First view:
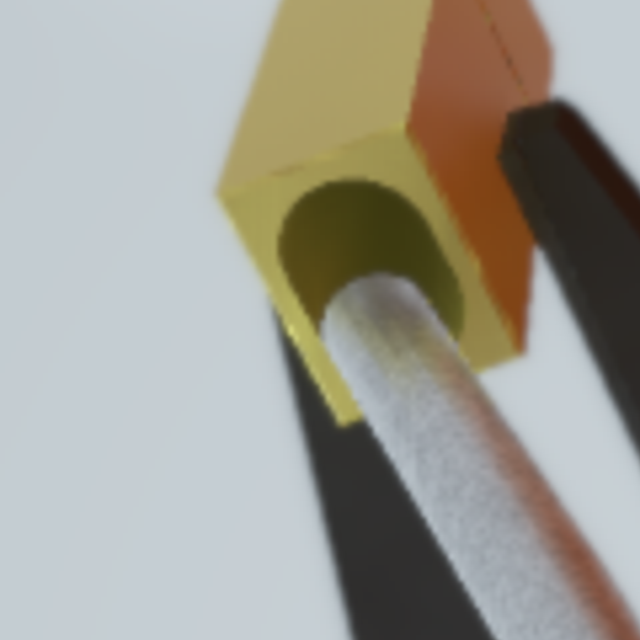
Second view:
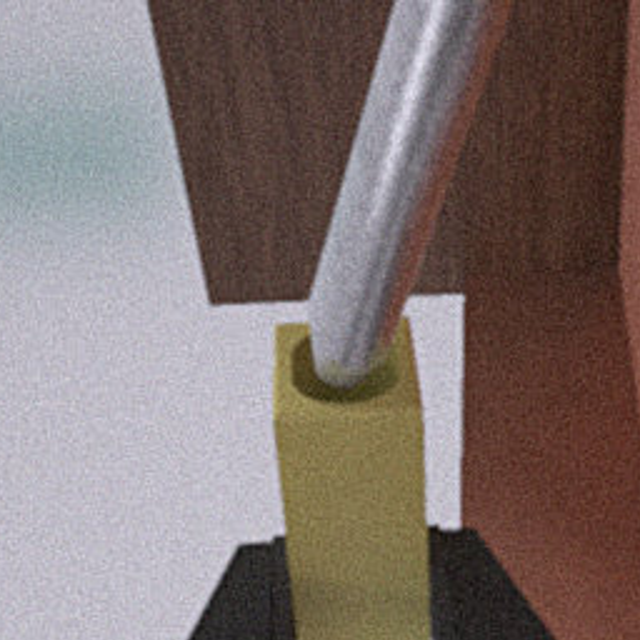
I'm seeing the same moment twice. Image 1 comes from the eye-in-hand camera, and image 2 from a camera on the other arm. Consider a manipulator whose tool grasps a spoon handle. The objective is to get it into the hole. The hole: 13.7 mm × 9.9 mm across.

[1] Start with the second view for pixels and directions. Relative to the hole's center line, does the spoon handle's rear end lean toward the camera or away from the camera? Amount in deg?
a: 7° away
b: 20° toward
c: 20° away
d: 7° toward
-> d
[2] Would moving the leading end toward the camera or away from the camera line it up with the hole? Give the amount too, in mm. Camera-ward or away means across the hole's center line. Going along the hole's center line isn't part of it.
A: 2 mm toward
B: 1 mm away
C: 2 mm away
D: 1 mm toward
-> C
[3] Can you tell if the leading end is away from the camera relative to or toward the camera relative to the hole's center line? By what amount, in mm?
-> 2 mm toward
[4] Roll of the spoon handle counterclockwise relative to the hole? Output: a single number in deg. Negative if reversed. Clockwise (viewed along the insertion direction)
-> 4
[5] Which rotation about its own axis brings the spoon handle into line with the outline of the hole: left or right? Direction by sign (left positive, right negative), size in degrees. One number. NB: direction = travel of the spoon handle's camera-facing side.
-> 4
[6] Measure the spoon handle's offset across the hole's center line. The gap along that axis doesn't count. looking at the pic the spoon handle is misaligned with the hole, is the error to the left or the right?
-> to the left
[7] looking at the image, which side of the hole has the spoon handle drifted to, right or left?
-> left
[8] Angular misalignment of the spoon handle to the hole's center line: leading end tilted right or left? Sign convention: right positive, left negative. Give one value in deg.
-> -18
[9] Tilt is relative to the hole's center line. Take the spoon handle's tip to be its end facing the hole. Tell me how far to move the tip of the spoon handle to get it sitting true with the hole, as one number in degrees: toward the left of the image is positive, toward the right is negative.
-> -18°
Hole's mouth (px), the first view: (372, 280)
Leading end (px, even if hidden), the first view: (377, 325)
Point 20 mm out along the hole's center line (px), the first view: (342, 427)
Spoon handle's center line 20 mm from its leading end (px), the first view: (464, 463)
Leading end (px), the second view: (336, 363)
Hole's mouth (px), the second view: (344, 363)
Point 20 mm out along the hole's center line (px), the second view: (329, 150)
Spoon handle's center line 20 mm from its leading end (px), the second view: (400, 165)
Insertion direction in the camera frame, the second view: [0.03, 0.75, 0.66]
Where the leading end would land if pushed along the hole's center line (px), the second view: (337, 377)
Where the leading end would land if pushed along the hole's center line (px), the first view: (379, 316)
